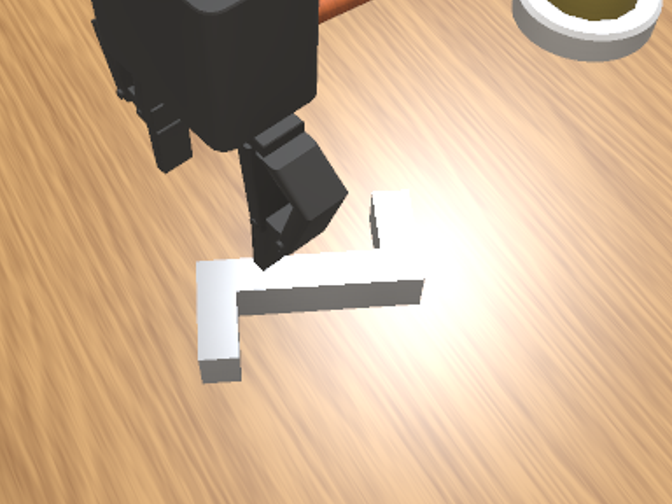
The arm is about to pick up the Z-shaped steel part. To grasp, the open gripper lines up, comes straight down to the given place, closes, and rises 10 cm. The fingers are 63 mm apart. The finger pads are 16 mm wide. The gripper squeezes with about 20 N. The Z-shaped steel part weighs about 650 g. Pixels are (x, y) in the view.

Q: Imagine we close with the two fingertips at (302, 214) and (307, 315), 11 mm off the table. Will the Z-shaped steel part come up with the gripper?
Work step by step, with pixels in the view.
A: Way in: clear.
The fingers overlap it by 13 mm from their tips.
Width at the pads: 18 mm
Once gripped, the pads press on it head-on.
Weight: about 650 g
Center of mass: (309, 283), 2 mm horizontally from the middle of where it's gripped
The pads can hold that.
Answer: Yes.
